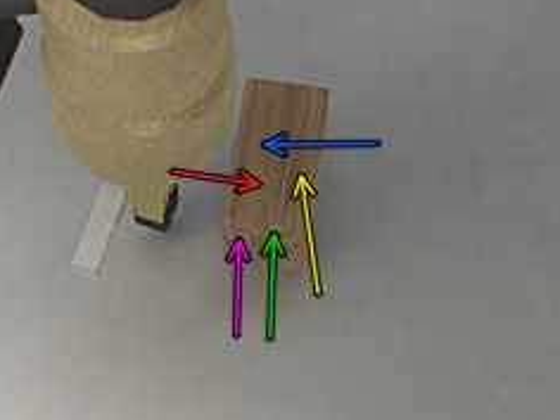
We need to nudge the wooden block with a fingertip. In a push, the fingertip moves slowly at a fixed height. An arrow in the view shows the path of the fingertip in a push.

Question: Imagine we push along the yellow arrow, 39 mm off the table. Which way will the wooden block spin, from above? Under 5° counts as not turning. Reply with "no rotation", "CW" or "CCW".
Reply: CCW
